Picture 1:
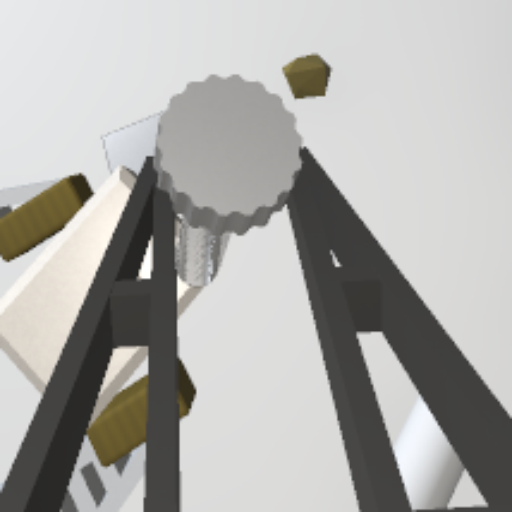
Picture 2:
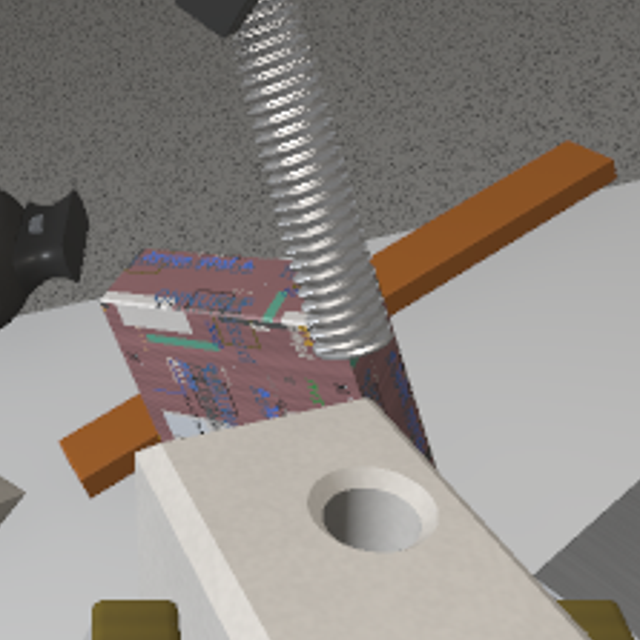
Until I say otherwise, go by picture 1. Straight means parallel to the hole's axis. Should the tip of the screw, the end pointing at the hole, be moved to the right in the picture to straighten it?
Yes
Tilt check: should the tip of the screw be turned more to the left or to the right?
right
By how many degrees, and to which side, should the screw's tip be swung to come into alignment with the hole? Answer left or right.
6 degrees, right
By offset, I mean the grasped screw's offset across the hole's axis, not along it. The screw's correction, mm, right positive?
-13.6 mm
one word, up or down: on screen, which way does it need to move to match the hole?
down
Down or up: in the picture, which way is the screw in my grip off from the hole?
up
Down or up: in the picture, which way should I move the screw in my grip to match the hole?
down
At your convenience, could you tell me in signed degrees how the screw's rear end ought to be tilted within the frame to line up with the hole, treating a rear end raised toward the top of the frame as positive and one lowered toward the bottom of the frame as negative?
-20°
